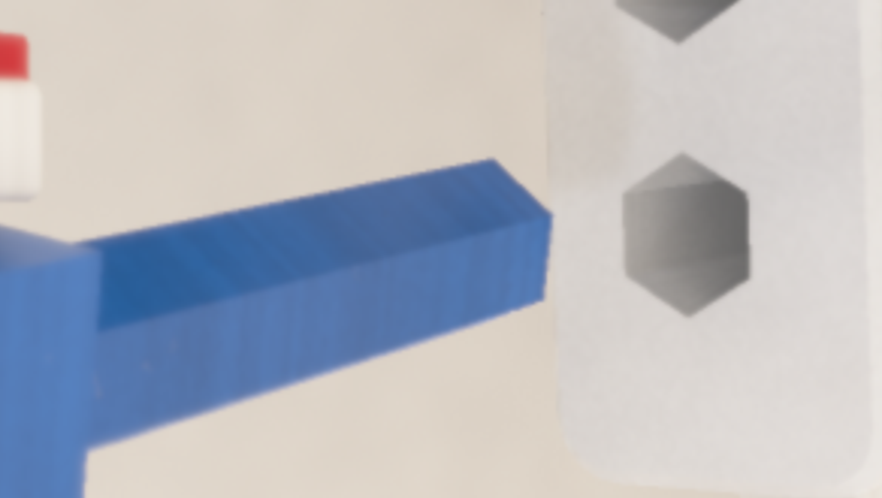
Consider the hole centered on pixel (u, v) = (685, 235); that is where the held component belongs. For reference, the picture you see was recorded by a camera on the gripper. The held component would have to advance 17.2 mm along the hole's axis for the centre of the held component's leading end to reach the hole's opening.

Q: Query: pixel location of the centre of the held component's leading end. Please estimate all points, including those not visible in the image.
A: (487, 241)
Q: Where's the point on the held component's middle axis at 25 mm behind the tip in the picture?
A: (308, 289)
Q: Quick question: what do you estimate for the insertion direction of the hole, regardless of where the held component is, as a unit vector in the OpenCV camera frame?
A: [0.52, -0.05, 0.85]
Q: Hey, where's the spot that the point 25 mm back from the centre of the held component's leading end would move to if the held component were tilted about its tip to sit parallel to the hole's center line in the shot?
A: (291, 270)
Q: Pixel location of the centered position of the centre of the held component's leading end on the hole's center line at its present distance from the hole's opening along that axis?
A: (579, 252)
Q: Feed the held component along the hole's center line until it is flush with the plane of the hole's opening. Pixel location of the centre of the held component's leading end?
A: (598, 225)
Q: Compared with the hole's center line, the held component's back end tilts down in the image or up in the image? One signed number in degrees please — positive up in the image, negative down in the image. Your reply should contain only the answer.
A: -4
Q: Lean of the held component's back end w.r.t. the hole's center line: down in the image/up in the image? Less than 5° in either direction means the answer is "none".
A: none
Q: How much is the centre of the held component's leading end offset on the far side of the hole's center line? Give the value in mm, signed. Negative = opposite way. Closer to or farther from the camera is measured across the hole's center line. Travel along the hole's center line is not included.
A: 8.8
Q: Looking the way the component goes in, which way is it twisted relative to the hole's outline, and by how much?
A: Clockwise, 11°
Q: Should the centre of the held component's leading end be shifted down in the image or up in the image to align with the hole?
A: down
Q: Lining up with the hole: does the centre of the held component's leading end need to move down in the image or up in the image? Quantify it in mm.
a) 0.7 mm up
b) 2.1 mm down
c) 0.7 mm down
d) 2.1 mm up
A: b
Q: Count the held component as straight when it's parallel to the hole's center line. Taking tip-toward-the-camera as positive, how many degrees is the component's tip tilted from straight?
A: -3 degrees
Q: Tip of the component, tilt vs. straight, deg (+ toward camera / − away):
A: -3°
